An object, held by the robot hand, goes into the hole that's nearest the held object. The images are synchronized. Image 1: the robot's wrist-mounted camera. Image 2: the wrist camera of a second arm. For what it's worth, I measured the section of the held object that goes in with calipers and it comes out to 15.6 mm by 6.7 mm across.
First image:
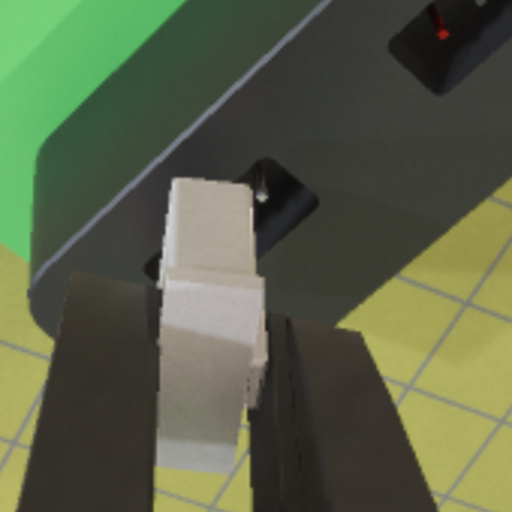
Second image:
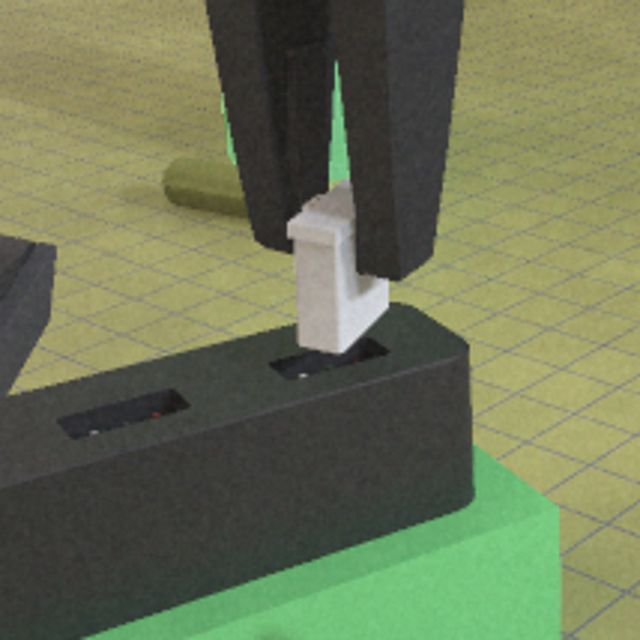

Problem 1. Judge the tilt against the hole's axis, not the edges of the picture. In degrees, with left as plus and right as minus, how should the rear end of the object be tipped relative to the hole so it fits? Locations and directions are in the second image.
+2°
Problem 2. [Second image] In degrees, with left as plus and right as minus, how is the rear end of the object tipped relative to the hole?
-2°
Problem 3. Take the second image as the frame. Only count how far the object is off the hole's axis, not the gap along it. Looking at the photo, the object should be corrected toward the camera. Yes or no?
No
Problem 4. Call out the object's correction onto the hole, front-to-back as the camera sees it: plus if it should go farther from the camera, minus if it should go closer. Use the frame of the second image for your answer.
+2.3 mm
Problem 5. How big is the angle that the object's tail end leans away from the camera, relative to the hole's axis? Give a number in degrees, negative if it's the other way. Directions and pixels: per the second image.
-4
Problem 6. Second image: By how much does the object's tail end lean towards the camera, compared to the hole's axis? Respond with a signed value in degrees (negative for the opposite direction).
4
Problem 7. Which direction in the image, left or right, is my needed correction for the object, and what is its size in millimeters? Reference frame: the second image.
Left, 2.4 mm
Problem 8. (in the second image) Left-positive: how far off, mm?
-2.4 mm
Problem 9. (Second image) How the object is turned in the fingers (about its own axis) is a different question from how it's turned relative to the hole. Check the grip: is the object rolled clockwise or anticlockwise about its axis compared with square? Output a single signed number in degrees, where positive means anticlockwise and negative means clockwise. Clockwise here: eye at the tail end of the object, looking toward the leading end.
7
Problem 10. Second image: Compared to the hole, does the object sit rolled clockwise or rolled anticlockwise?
Anticlockwise
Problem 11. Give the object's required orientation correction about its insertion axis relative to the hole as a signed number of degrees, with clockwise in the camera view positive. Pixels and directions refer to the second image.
37°
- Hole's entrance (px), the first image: (230, 236)
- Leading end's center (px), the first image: (200, 259)
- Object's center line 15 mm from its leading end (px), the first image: (200, 355)
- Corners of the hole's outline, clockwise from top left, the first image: (138, 269), (266, 153), (324, 201), (196, 314)
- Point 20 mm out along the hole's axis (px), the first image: (250, 370)
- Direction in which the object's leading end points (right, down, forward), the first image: [0.00, -0.50, 0.87]
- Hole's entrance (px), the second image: (329, 357)
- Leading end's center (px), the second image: (344, 327)
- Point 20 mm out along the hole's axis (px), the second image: (319, 225)
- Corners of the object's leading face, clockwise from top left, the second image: (296, 346), (347, 300), (390, 308), (341, 356)
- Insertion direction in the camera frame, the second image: [0.02, 0.92, 0.39]
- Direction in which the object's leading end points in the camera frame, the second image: [-0.04, 0.89, 0.45]
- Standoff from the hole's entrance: 5.6 mm
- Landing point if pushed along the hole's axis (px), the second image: (347, 363)
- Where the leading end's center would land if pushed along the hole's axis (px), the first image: (196, 225)
